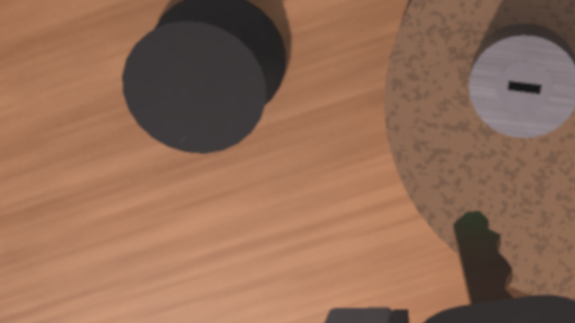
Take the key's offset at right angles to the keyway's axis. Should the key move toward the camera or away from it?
away
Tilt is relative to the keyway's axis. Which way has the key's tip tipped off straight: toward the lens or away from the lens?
Toward the lens, by 2°.
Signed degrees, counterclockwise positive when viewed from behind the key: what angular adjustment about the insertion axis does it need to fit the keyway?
-9
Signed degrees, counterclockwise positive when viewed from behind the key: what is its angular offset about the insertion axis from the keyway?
+9
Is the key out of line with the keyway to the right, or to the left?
left
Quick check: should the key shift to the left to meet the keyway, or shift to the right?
It should shift to the right.
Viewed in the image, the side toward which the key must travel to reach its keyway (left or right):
Right
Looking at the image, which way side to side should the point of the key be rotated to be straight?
Right
